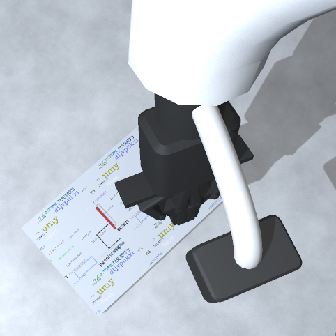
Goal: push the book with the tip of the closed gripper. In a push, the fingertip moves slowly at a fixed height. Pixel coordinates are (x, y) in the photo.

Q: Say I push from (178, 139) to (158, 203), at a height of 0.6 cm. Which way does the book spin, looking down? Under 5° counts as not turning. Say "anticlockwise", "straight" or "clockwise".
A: clockwise
